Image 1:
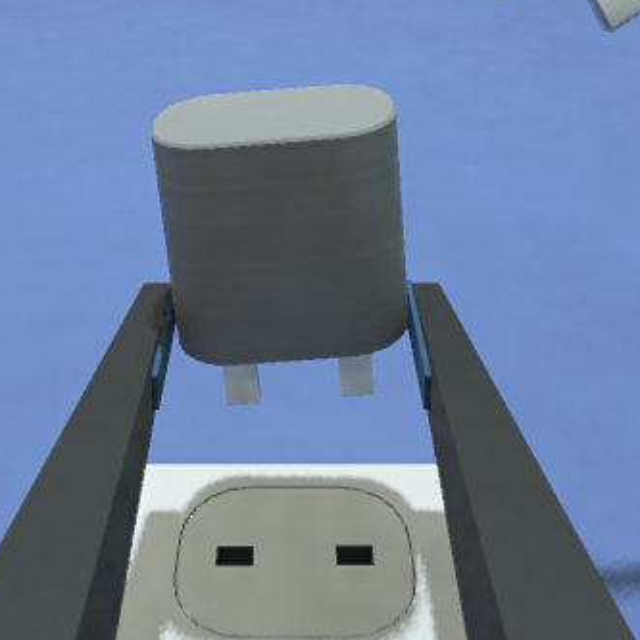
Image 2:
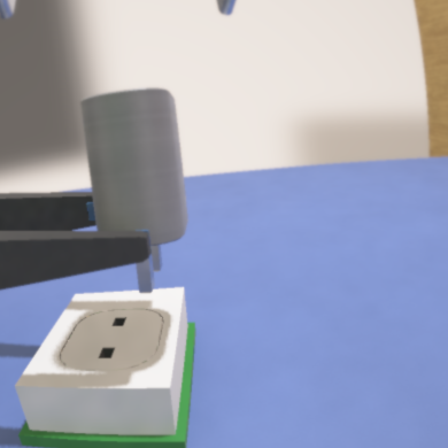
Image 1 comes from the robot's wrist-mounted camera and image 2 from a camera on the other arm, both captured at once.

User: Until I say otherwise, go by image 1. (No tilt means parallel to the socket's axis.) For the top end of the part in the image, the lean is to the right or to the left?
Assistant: left
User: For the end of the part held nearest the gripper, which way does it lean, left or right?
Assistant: left
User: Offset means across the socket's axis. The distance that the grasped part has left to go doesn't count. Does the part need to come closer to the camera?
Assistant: Yes.
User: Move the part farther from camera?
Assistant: No
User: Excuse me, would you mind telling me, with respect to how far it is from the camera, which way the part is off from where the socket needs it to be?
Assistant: Too far from the camera
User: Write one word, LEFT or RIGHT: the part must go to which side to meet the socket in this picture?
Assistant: LEFT
